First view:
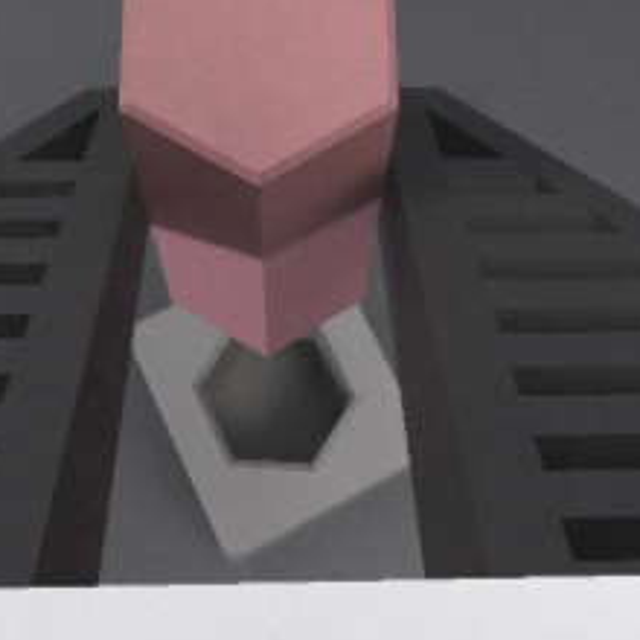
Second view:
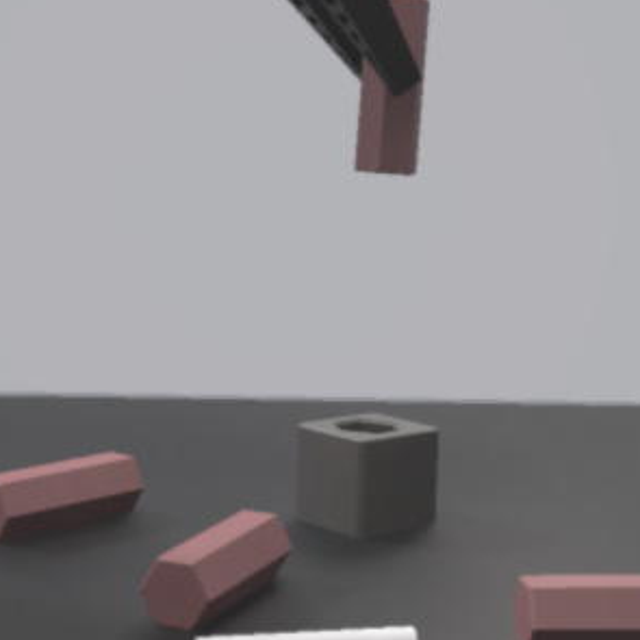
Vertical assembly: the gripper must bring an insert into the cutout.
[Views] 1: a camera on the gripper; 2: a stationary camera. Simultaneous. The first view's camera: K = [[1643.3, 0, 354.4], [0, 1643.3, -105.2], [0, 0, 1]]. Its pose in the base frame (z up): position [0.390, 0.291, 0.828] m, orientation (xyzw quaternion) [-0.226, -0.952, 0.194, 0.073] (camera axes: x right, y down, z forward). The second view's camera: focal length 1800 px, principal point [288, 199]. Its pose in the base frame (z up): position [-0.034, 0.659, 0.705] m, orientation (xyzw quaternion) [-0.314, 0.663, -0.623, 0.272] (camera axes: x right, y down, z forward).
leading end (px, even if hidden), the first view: [267, 248]
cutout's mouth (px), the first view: [277, 389]
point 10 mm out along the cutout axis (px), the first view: [278, 380]
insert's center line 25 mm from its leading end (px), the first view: [264, 170]
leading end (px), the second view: [385, 173]
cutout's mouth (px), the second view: [368, 426]
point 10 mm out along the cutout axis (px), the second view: [369, 395]
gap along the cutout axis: 80.9 mm
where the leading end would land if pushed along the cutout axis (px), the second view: [376, 424]
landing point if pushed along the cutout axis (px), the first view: [265, 366]
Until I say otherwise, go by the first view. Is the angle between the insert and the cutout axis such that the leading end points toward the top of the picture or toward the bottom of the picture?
down
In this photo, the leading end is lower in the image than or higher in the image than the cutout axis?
higher
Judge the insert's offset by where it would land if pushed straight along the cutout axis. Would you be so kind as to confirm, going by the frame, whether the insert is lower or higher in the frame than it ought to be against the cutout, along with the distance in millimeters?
Higher, 3.2 mm
